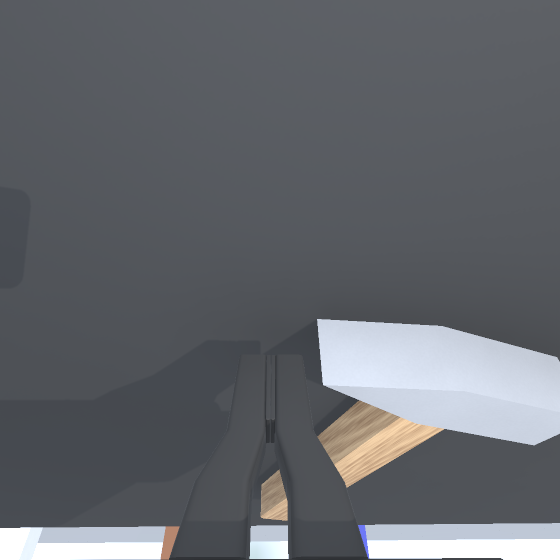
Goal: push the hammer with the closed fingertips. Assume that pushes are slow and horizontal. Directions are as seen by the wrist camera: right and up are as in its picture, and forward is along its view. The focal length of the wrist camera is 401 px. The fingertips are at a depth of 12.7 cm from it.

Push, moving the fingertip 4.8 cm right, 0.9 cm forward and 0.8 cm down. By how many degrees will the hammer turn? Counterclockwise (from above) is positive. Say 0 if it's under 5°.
-20

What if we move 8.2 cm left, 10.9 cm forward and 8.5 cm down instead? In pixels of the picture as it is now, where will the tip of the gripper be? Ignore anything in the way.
[135, 472]

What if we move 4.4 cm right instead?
[409, 368]
